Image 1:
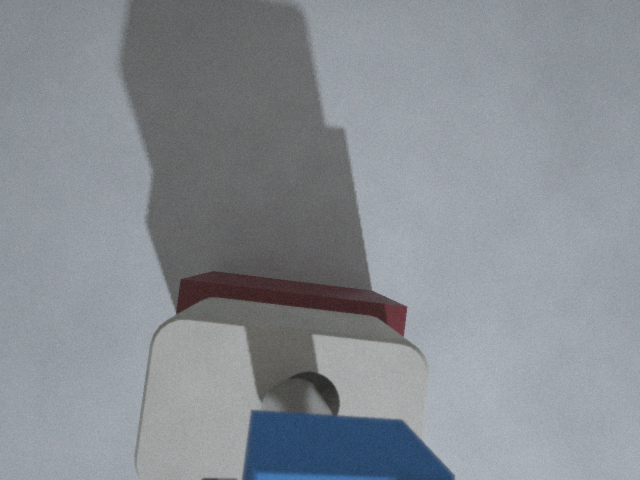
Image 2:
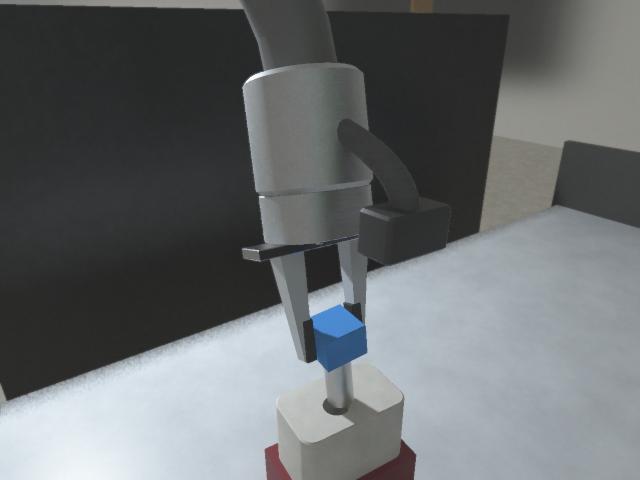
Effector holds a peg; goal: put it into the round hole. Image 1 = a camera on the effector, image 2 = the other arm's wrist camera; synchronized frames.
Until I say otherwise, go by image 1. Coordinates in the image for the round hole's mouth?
[308, 403]

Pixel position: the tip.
[292, 408]

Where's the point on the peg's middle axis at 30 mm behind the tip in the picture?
[308, 459]

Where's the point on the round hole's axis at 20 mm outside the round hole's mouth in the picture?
[311, 433]

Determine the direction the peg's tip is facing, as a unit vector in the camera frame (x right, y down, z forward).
[-0.18, 0.02, 0.98]

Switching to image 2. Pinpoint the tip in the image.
[340, 399]

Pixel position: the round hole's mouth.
[336, 405]

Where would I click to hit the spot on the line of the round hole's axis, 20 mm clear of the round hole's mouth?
[336, 381]

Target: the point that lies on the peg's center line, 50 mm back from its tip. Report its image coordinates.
[334, 341]

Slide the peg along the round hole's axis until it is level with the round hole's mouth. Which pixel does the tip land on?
[340, 401]

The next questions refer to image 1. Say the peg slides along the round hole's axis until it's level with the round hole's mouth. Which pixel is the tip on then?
[292, 406]

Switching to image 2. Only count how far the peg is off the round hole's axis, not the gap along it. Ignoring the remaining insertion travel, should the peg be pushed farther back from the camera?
No.

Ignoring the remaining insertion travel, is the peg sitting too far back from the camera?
Yes.

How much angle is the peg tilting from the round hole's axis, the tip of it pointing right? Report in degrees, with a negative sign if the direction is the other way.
5

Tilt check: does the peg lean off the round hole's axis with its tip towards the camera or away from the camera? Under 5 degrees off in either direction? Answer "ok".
ok

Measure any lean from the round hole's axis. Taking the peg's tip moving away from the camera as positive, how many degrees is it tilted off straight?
4°

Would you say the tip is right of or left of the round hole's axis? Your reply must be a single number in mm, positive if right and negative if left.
3

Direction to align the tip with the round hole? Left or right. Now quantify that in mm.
Left, 3 mm
